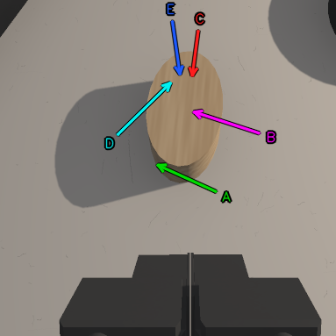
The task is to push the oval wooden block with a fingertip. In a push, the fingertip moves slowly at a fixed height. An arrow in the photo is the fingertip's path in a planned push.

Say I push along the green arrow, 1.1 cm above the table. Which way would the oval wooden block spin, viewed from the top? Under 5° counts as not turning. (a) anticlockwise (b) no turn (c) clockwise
c

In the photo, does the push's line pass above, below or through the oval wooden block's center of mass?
Below it

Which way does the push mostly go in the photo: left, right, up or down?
left

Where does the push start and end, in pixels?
From (215, 191) to (157, 165)
